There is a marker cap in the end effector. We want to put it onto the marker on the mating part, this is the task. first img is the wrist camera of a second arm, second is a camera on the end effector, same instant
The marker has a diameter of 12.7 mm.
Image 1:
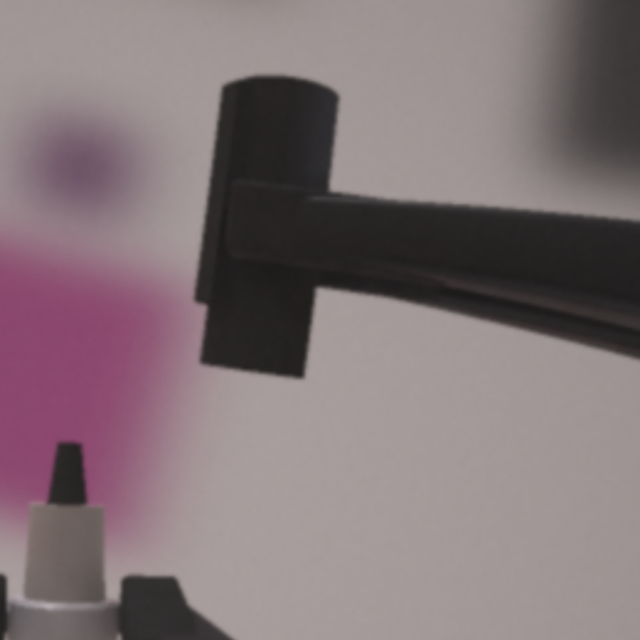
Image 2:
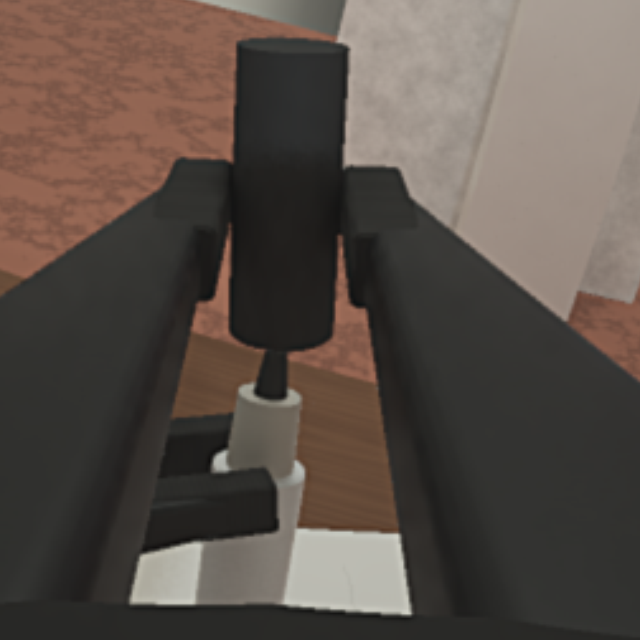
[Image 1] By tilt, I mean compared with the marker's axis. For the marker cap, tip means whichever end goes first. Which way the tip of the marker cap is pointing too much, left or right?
It points too much to the left.

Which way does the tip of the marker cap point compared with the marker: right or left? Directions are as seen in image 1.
Left

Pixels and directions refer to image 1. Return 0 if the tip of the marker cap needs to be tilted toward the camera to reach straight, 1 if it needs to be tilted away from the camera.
0

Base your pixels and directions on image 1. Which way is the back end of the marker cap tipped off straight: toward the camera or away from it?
The back end is tipped toward the camera.

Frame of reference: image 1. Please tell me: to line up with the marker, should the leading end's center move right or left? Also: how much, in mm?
left, 27.0 mm

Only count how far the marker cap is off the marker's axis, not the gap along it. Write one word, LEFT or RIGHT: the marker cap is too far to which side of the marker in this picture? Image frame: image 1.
RIGHT

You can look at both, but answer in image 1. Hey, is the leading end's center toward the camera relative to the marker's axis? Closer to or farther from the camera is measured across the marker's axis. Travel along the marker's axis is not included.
yes

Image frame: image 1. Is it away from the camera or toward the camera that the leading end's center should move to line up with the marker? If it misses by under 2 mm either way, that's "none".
away
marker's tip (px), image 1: (69, 442)
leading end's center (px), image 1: (251, 371)
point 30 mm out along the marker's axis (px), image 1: (77, 251)
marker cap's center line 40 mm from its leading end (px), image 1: (285, 111)
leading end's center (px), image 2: (280, 330)
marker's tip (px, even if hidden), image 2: (277, 345)
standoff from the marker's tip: 11.2 mm
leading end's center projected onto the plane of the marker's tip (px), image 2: (270, 399)
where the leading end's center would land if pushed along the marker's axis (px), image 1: (249, 447)
